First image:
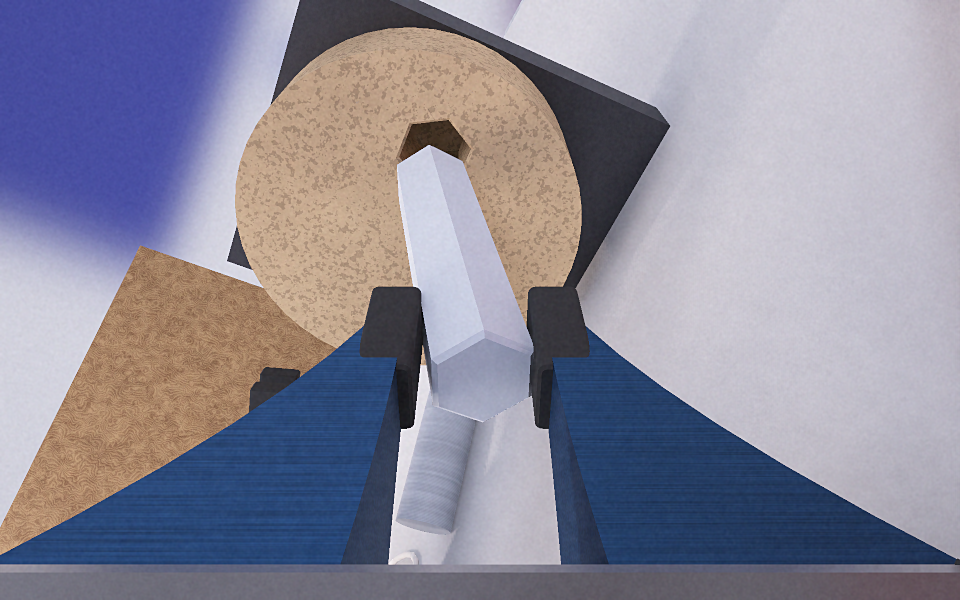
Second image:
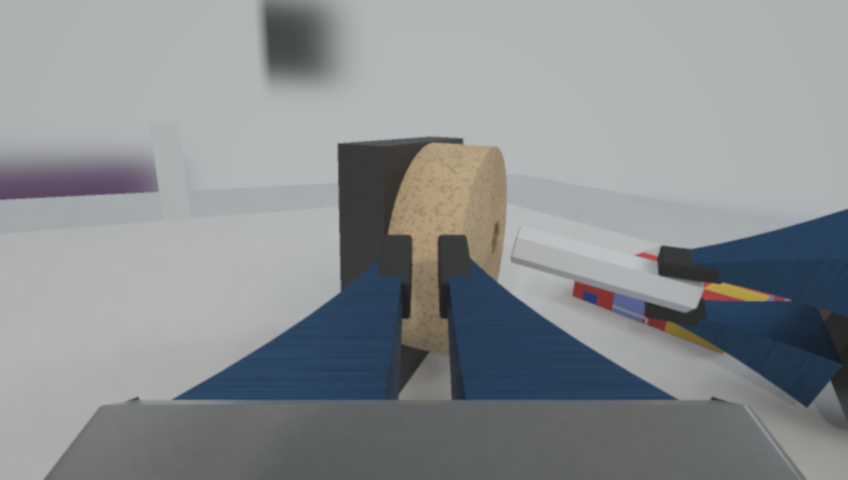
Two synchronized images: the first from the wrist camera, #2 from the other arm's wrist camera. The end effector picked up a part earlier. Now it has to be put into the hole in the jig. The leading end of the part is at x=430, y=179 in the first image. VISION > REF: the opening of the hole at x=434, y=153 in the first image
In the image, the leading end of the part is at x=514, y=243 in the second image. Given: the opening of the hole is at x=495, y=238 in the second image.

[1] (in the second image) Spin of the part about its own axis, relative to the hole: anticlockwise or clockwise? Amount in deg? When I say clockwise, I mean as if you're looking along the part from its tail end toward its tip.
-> 23 degrees anticlockwise
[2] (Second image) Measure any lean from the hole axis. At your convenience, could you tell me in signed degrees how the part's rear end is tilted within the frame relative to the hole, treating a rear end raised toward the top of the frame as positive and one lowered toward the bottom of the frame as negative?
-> -8°
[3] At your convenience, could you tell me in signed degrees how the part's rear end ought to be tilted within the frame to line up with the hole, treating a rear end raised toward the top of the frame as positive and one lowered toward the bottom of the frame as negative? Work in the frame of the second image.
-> +8°
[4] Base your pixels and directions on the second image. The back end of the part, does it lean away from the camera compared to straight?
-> Yes
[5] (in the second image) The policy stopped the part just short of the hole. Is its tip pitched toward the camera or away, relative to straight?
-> Its tip is pitched toward the camera.
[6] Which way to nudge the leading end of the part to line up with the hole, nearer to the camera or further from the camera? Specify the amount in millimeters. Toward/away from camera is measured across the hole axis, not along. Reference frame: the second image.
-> 3 mm further
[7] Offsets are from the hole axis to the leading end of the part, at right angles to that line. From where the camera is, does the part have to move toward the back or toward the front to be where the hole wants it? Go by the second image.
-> back
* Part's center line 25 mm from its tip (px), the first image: x=442, y=225
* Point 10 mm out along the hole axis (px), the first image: x=432, y=168
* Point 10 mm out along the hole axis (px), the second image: x=516, y=241
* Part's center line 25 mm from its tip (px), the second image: x=569, y=259
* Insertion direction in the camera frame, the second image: [-0.93, -0.14, 0.34]
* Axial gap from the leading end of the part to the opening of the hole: 10 mm
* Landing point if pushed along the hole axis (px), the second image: x=494, y=241
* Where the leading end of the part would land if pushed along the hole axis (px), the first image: x=432, y=165
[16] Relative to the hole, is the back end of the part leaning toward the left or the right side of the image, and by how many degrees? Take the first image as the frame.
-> Toward the right side, 9 degrees
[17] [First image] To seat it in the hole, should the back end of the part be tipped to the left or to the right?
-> left
